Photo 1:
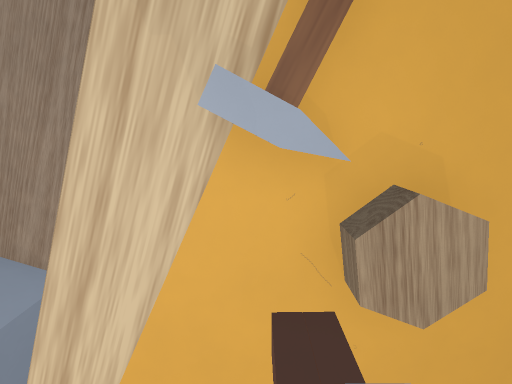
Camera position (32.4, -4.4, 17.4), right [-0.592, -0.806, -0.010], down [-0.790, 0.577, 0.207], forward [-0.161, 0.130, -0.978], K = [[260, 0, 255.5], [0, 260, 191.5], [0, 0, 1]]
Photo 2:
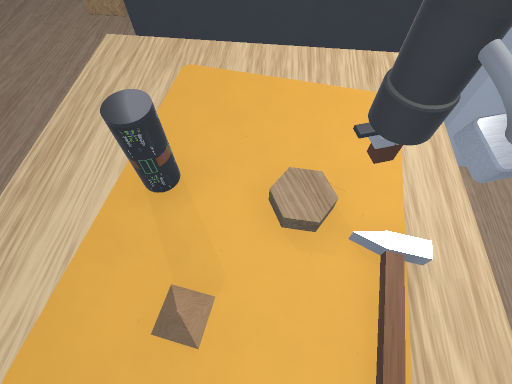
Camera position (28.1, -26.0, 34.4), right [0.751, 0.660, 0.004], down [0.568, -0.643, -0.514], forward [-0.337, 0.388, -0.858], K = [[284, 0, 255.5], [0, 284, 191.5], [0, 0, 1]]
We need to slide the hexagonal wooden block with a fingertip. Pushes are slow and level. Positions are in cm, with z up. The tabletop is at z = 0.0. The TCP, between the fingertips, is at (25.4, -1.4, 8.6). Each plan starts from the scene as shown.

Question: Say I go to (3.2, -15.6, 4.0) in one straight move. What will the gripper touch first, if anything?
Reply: The can

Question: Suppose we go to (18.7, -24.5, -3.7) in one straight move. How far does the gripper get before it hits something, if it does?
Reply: About 12.4 cm

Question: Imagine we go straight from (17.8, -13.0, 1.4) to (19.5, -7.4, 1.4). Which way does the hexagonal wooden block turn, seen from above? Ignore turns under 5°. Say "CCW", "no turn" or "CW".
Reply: CW
